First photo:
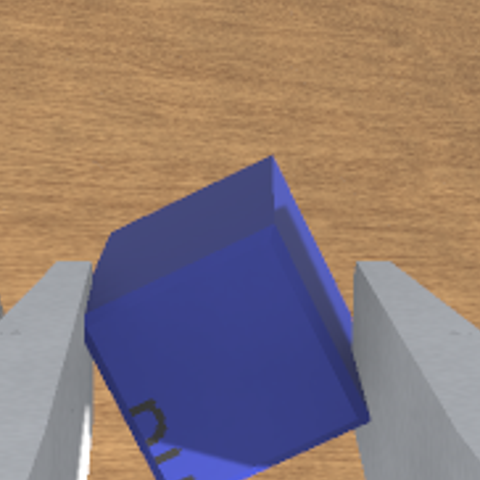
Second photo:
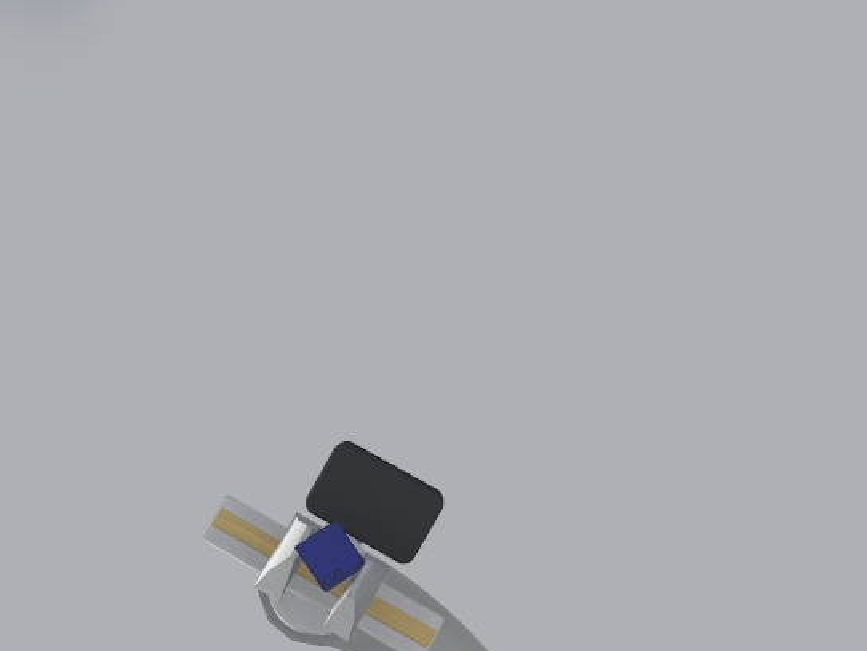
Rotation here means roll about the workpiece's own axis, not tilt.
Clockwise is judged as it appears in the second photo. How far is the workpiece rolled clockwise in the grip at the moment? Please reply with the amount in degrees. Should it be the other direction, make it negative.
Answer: 26.5

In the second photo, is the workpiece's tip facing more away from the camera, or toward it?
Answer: toward

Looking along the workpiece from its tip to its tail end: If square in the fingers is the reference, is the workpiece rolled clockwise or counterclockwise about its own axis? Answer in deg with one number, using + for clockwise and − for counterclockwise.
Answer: 26.5
